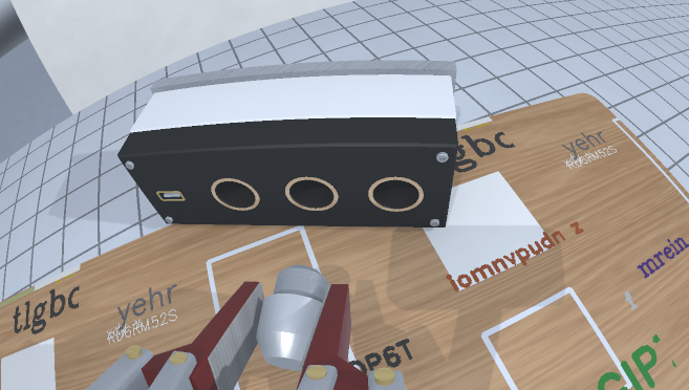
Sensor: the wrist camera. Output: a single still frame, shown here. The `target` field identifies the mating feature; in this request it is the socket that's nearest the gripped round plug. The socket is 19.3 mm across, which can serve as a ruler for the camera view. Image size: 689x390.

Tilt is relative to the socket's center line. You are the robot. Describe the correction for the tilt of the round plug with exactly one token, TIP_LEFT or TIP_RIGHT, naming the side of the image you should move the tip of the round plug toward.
TIP_LEFT

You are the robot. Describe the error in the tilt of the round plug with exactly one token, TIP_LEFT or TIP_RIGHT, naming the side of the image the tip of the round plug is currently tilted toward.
TIP_RIGHT

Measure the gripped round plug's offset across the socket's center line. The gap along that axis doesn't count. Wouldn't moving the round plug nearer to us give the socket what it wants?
No

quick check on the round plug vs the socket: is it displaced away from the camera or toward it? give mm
toward the camera, 2.5 mm

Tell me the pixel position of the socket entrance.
(311, 194)

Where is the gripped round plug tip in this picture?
(303, 273)

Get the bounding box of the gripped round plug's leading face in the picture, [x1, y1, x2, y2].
[286, 264, 321, 282]

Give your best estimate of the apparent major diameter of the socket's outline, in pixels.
45 px

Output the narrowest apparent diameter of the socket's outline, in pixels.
28 px

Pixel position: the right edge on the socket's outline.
(333, 198)

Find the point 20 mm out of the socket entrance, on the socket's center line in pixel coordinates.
(303, 234)

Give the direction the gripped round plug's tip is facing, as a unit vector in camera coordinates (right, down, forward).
[0.04, -0.81, 0.59]

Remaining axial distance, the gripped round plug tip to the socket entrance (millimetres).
38.2 mm

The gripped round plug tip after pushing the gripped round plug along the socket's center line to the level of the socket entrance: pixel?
(317, 192)
